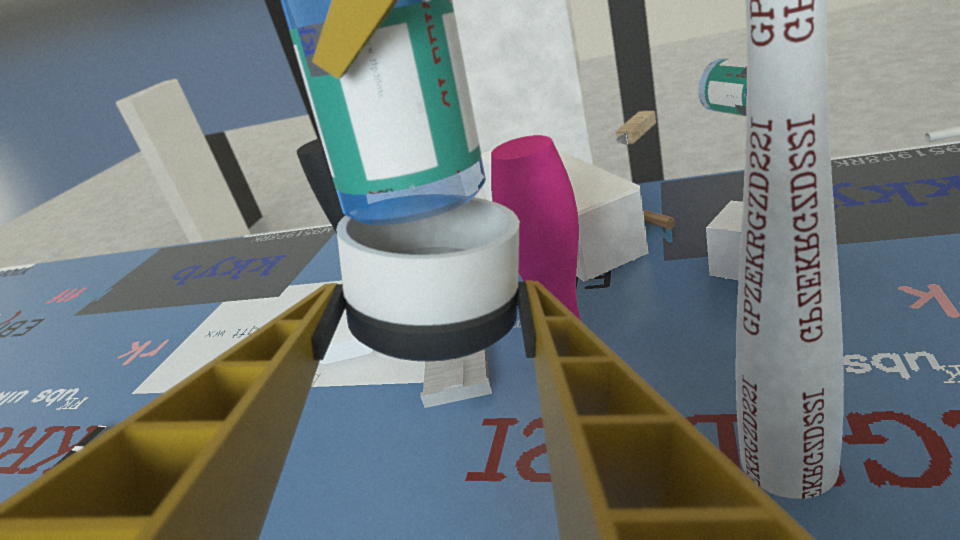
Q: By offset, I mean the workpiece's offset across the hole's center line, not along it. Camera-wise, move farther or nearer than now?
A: Nearer
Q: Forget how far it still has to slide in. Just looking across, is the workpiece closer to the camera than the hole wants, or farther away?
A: farther away
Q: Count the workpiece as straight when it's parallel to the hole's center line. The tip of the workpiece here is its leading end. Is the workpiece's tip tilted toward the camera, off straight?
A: Yes.
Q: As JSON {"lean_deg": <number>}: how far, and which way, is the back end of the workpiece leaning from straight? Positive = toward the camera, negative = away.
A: {"lean_deg": -2}
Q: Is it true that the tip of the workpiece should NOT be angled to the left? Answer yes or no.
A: no
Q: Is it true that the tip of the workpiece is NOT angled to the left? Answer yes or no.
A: yes
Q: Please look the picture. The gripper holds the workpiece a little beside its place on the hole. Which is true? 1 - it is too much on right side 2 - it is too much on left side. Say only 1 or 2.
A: 2
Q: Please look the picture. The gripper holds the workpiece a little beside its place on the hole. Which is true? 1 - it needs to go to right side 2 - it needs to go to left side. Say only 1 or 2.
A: 1
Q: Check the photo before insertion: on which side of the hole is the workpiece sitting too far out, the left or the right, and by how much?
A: The left, 3 mm
